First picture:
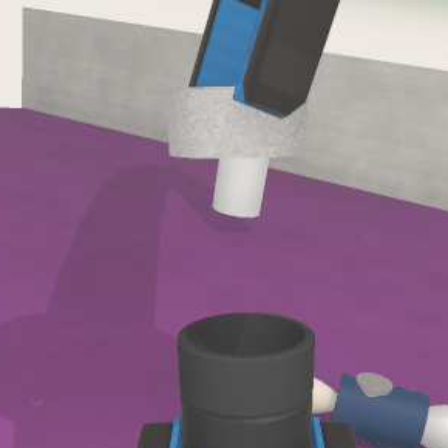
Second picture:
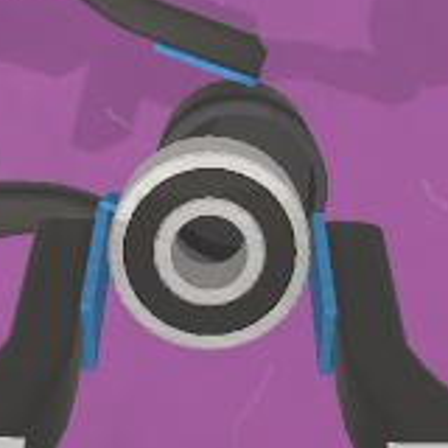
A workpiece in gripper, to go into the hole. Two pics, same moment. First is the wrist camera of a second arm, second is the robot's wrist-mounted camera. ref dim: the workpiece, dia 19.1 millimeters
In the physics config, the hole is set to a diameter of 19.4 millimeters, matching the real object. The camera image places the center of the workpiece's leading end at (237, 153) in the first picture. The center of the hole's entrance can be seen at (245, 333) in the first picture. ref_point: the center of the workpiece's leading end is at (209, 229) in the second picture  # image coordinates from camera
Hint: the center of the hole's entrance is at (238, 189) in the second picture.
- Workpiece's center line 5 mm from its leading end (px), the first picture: (237, 115)
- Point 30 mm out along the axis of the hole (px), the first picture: (244, 139)
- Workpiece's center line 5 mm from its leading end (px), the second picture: (209, 243)
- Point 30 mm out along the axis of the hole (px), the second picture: (244, 256)
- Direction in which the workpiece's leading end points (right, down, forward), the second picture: [-0.01, -0.14, 0.99]
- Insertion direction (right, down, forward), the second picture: [0.00, -0.14, 0.99]
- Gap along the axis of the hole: 28.3 mm
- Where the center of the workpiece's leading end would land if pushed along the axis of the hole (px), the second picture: (211, 171)
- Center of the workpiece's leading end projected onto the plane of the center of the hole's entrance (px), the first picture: (239, 341)

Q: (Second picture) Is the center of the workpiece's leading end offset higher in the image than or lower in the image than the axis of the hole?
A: Higher

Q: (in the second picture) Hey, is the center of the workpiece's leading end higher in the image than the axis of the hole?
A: Yes

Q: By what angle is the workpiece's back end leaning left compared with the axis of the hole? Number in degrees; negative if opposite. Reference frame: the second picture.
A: 0

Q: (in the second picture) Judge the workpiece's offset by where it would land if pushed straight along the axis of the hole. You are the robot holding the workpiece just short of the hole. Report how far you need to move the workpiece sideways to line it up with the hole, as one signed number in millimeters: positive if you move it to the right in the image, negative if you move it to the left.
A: +3.4 mm
